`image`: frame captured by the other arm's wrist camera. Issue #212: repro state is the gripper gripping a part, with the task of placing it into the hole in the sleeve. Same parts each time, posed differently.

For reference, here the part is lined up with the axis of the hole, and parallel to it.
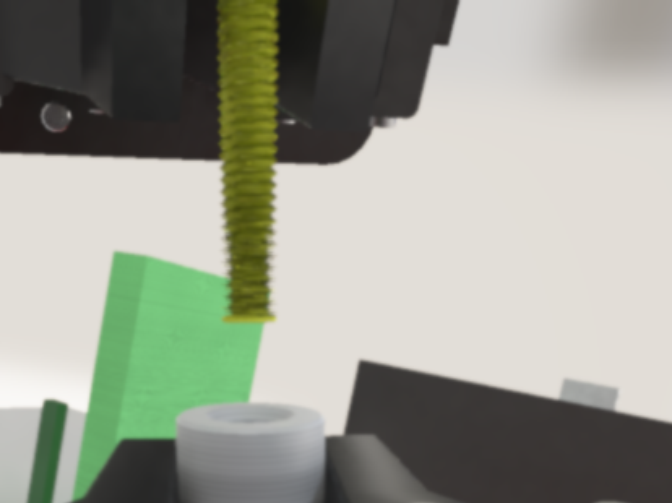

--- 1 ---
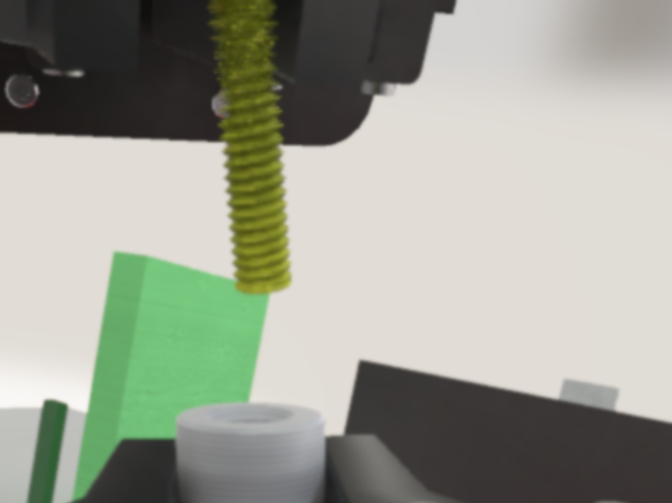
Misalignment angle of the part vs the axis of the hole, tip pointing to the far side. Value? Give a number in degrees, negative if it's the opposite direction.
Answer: 17.3
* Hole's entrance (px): (250, 414)
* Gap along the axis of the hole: 13.5 mm

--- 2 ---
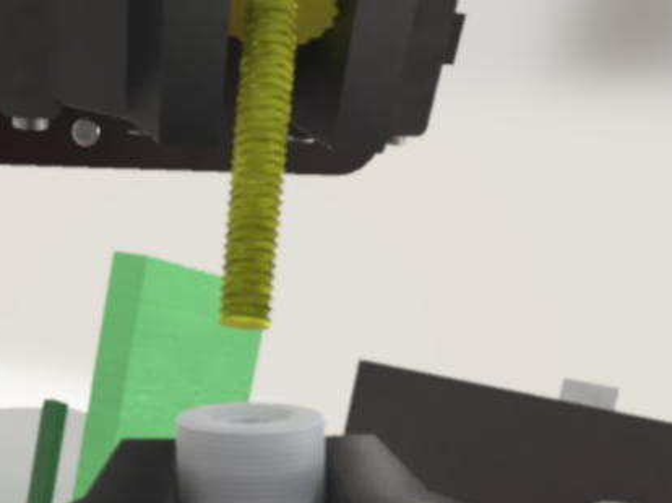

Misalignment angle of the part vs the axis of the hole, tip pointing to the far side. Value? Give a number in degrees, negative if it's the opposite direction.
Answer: -11.4
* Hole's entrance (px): (250, 414)
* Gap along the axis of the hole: 9.2 mm

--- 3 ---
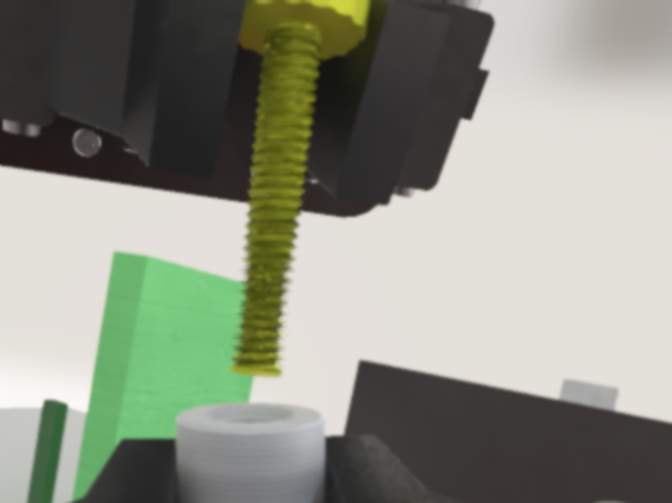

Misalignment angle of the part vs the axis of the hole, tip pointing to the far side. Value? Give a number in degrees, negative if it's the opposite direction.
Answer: -2.0
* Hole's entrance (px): (250, 414)
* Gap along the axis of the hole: 4.1 mm

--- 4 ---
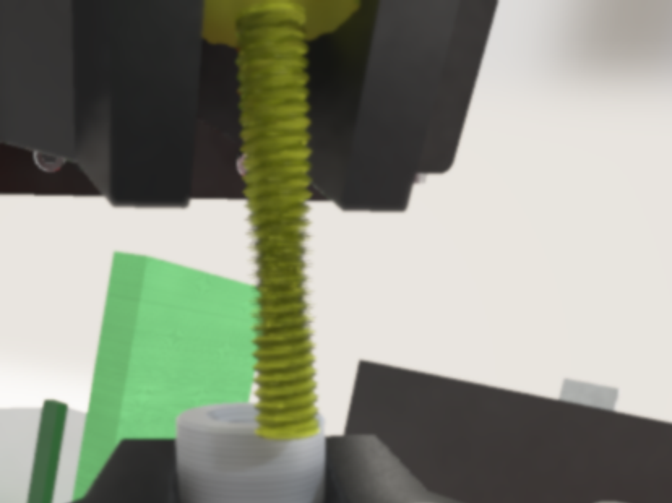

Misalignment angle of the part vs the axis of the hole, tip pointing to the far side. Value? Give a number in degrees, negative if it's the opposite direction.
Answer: 0.7
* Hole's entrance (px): (250, 414)
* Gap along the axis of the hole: 0.3 mm

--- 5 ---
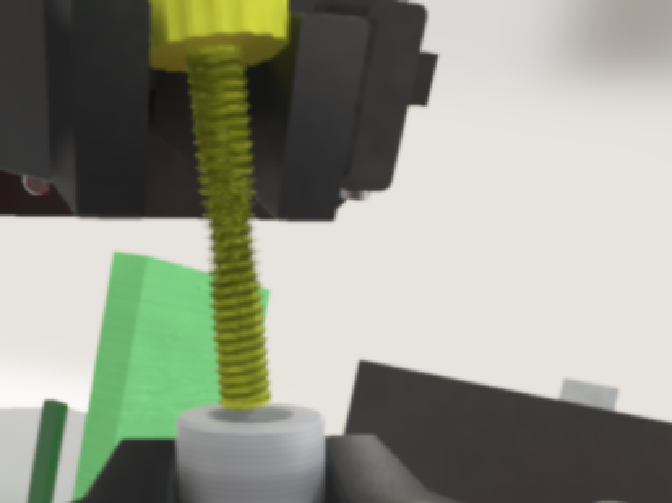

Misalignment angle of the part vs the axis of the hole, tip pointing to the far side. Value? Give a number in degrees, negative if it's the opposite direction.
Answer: 5.1
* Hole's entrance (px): (250, 414)
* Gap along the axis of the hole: 1.0 mm

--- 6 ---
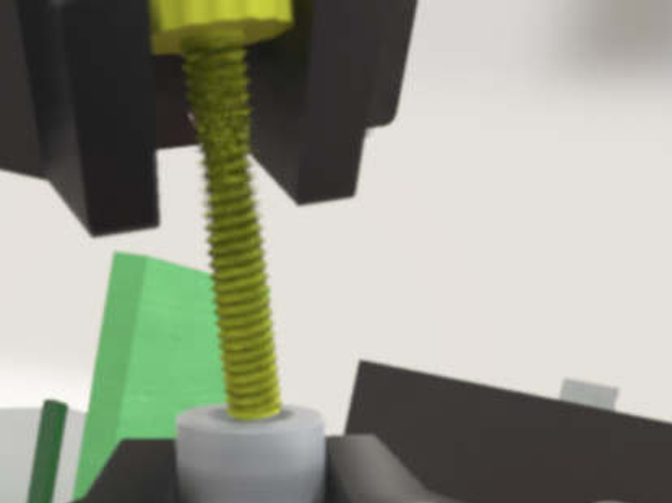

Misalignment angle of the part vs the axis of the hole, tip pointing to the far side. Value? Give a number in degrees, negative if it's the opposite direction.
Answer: 10.5
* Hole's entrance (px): (250, 414)
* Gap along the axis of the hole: 0.7 mm

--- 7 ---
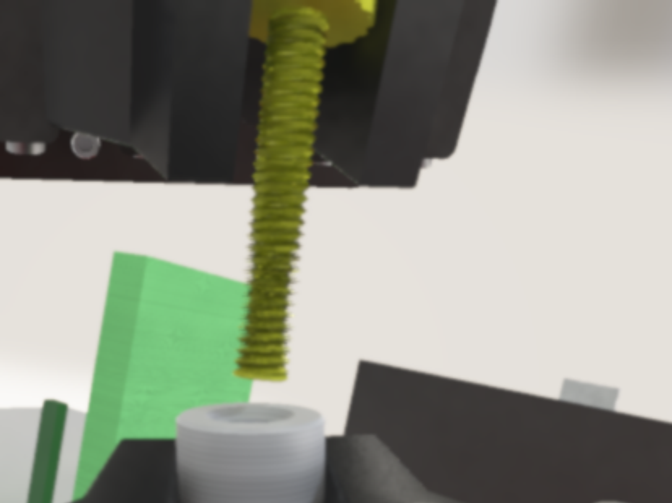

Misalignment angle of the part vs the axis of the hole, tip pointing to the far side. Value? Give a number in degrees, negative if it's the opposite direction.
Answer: -0.7
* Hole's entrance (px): (250, 414)
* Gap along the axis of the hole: 4.1 mm
